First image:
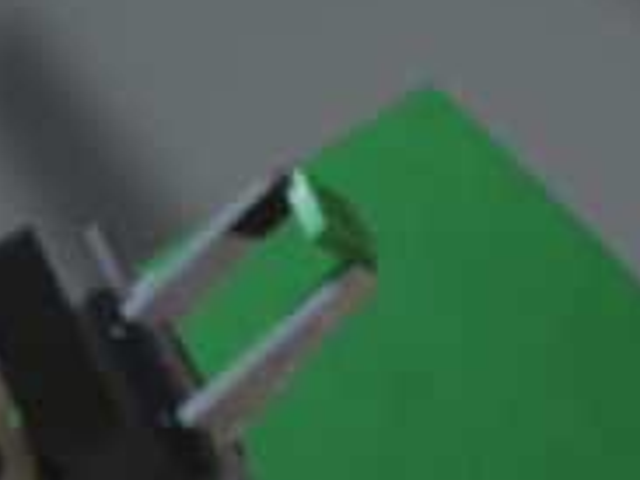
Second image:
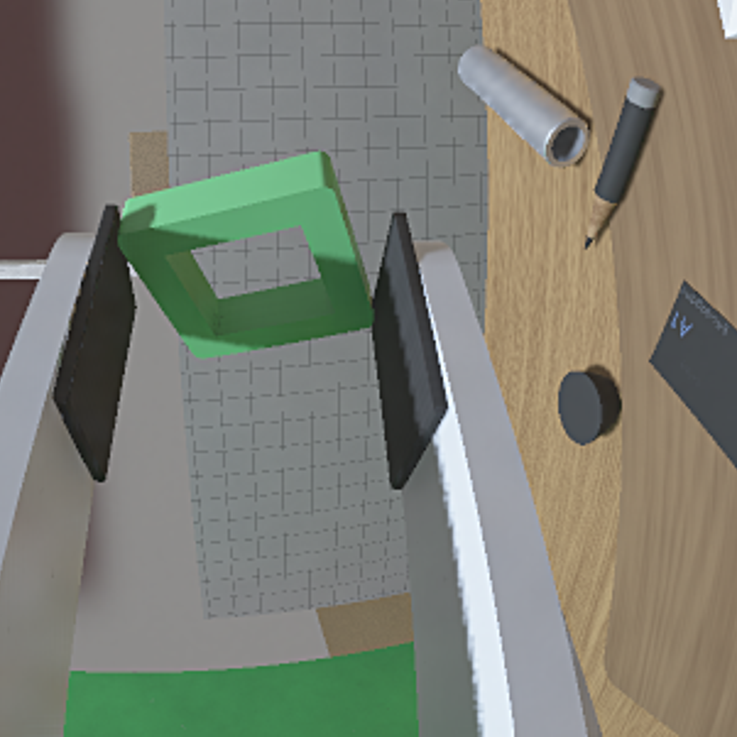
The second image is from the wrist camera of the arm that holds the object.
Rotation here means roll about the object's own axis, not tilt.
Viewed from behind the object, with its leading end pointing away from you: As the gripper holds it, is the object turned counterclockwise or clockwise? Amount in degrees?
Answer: Counterclockwise, 19.6°

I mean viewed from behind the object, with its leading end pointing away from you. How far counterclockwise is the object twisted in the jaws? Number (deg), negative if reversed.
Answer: +19.6
